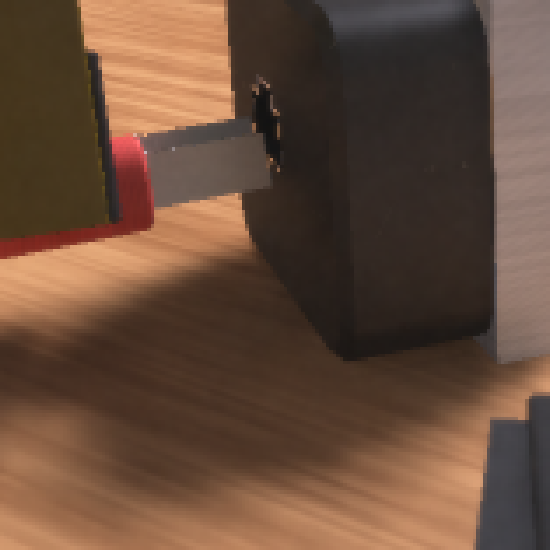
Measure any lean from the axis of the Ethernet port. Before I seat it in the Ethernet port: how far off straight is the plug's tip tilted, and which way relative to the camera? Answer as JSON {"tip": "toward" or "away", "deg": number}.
{"tip": "away", "deg": 5}

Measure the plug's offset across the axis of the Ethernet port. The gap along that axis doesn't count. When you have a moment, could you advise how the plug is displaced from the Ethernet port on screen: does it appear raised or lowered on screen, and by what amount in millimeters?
Lowered, 3.7 mm
